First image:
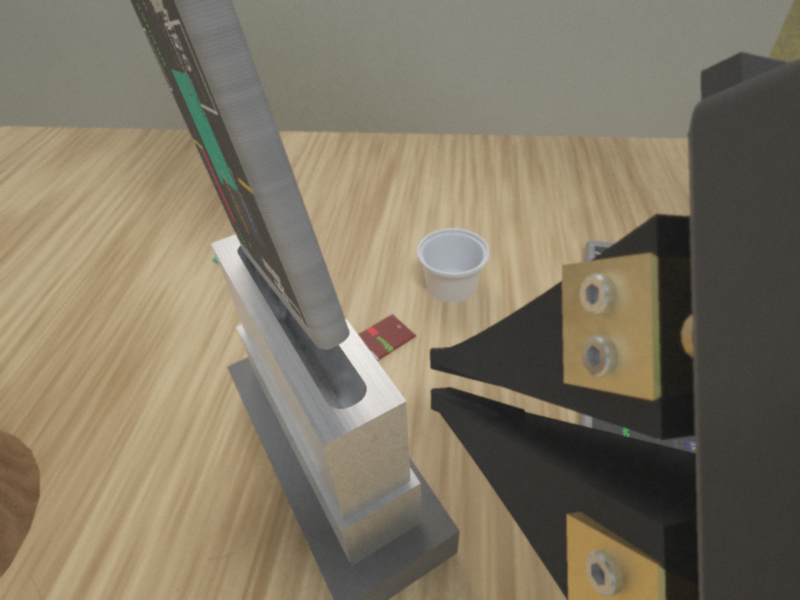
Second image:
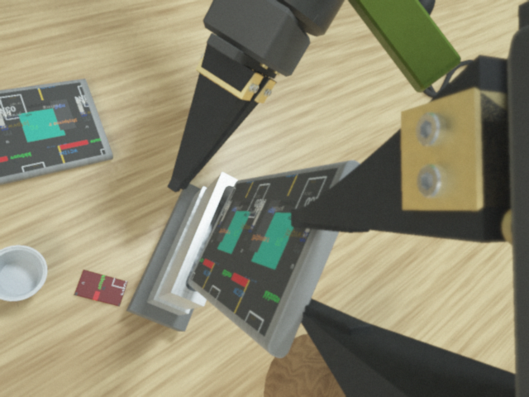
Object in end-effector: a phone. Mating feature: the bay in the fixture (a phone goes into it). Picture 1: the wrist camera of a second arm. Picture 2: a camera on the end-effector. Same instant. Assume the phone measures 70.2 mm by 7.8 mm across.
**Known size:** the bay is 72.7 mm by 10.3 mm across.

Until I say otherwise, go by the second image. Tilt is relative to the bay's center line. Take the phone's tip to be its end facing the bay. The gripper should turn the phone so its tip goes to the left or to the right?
So the tip goes to the left.
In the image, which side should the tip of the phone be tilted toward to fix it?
Left
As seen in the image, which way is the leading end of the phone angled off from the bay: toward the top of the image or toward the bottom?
top
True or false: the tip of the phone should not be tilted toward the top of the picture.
True
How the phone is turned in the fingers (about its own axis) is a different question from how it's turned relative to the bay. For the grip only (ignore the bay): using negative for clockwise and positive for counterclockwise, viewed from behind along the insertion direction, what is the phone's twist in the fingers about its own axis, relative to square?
-27°
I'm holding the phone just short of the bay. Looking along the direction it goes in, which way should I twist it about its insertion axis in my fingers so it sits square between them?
Counterclockwise
